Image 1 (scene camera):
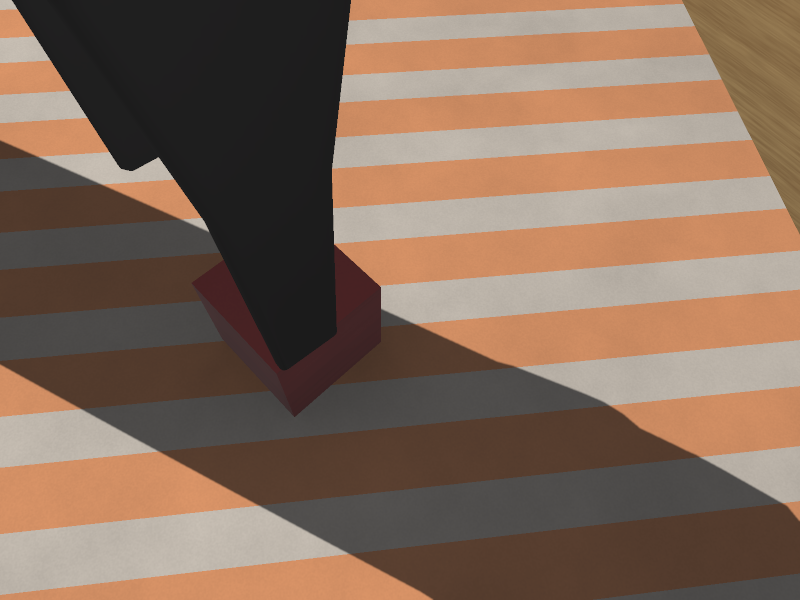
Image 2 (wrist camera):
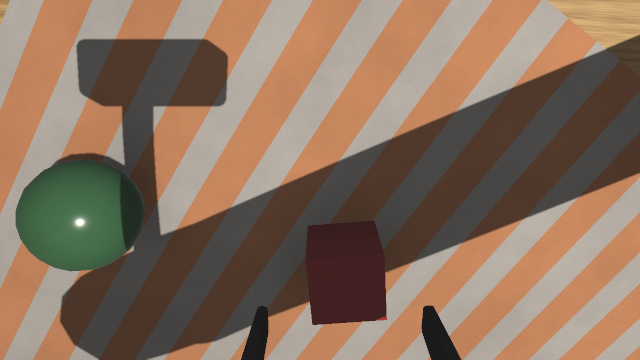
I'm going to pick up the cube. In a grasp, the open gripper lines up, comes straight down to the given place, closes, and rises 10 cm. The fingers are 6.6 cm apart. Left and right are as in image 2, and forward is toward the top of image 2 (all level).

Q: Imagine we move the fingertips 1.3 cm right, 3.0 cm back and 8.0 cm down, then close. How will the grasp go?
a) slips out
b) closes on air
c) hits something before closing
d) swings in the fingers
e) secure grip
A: e

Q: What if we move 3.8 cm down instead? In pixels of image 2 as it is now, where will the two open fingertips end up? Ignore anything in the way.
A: [277, 270] and [404, 269]

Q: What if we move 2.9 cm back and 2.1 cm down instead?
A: [275, 340] and [407, 339]

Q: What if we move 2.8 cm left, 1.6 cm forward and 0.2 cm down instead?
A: [199, 284] and [356, 283]
